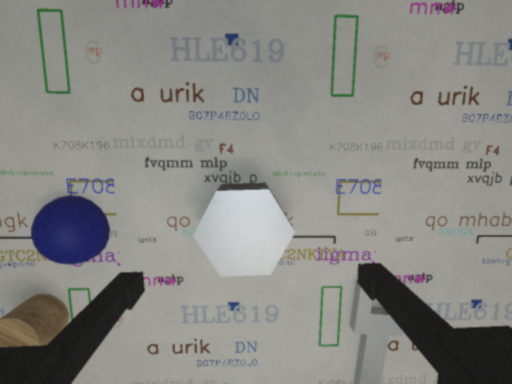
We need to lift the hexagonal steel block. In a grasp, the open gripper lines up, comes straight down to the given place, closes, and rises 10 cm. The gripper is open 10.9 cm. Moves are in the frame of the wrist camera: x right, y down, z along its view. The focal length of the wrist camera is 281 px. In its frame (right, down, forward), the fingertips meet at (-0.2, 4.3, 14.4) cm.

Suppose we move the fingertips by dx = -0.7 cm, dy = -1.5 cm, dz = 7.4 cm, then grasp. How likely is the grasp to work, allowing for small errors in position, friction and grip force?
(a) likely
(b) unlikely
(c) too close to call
a
